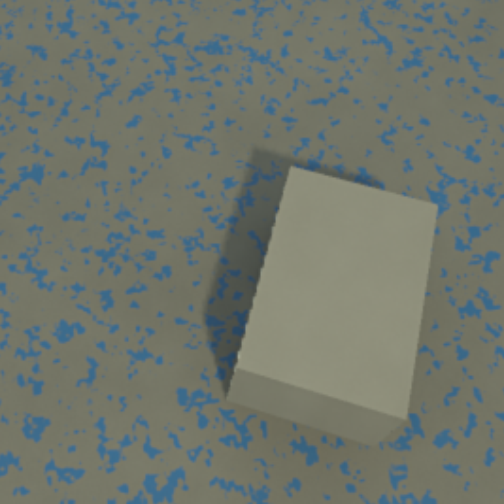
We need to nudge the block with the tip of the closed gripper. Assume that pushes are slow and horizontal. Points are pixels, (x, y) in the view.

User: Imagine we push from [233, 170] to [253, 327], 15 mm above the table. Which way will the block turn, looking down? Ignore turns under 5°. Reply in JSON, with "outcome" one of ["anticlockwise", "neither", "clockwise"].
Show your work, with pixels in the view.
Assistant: In the view, it goes mostly down.
The center of mass is at [331, 303]. Projected to the push's height, it's at [329, 307].
The push's line passes left of the center of mass.
Pushing down, left of the center of mass, turns it counterclockwise.
Answer: {"outcome": "anticlockwise"}
